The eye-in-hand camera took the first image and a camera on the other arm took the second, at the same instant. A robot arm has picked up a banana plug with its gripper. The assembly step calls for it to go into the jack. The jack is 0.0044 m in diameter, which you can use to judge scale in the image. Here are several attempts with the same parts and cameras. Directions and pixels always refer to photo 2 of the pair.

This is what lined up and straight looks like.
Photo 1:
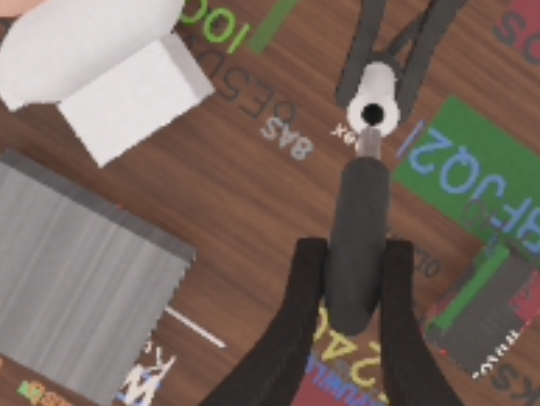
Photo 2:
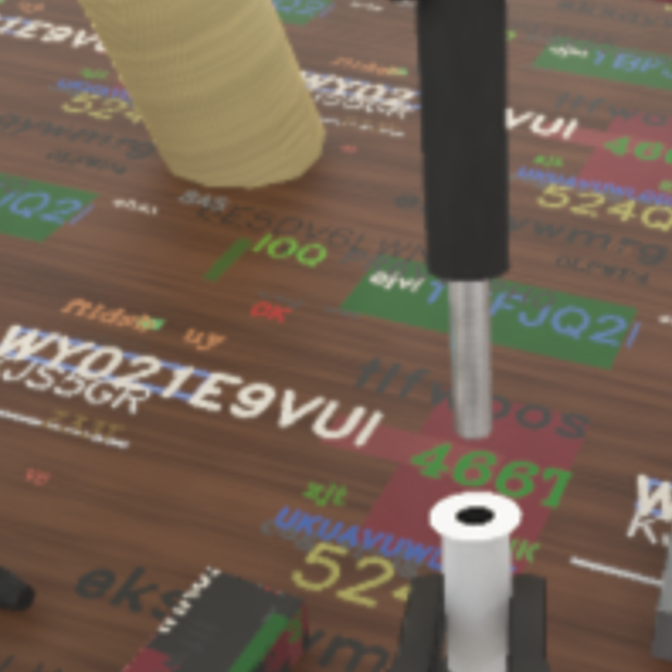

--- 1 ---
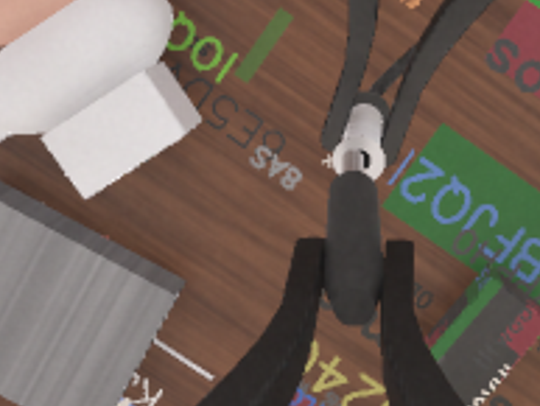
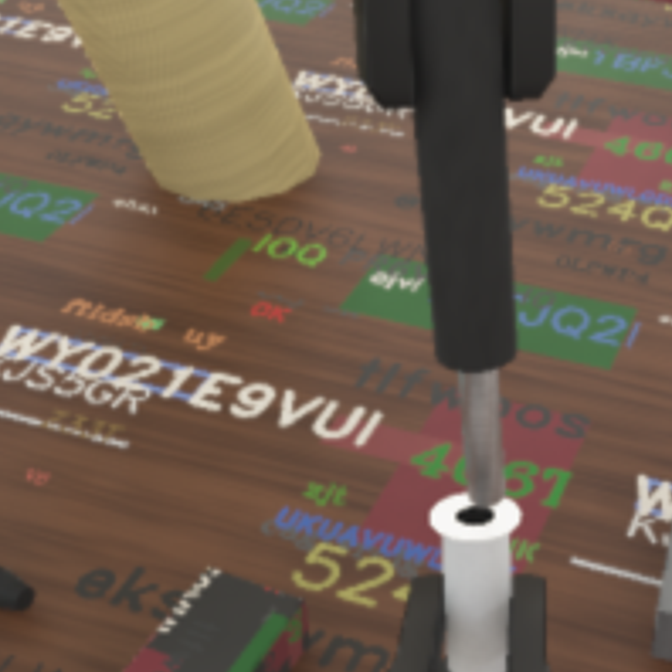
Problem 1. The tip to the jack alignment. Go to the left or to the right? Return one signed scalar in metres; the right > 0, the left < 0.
-0.0013

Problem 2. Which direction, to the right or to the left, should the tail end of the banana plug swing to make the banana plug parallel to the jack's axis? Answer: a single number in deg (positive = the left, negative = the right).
-2

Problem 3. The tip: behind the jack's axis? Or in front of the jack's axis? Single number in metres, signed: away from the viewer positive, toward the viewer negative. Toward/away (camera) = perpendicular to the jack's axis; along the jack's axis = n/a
-0.0012

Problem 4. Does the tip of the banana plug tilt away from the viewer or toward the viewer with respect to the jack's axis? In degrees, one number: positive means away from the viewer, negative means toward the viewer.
7

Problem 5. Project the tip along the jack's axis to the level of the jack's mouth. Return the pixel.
(487, 521)

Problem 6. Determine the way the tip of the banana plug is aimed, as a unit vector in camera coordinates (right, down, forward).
[0.03, 0.84, 0.54]
